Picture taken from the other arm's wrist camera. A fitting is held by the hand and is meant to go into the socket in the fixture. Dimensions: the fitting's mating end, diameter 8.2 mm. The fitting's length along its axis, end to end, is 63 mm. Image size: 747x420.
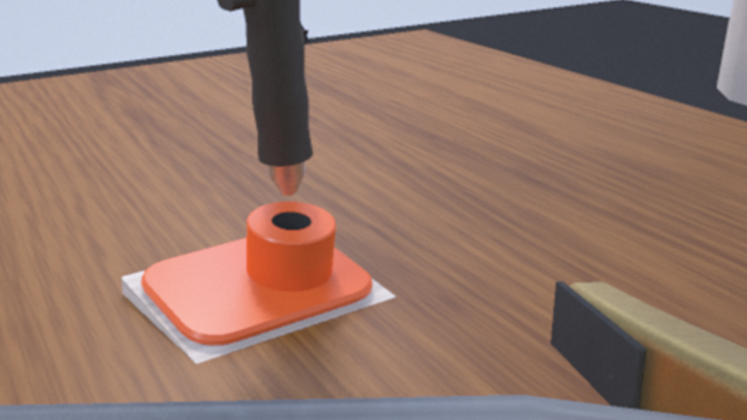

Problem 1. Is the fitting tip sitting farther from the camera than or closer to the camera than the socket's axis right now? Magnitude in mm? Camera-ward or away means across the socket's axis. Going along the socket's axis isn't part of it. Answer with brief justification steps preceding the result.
Tip at [288, 192], socket at [291, 220]
Gap along the axis ≈ 0.4 mm
Pushed straight in, it lands at [288, 194]
Its miss has a component of 26.6 px farther from the camera
Scale that way ≈ 2.05 px/mm
Offset = 26.6 / 2.05 = 13.0 mm
Answer: 13.0 mm farther
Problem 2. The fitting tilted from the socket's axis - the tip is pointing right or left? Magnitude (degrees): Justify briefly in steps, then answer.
Tip at [288, 192]
30 mm back along its center line: [276, 64]
If it were straight, that would be at [294, 65]
The difference has a component of 17.9 px left
At about 4.71 px/mm, that's 17.9 / 4.71 = 3.8 mm
Its rear end leans asin(3.8 / 30) = 7° that way, so its tip points right
Answer: 7 degrees right
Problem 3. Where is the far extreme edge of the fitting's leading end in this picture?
[289, 189]
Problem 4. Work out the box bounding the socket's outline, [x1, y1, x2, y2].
[271, 211, 311, 230]
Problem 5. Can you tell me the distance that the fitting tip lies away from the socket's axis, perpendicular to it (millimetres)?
13.0
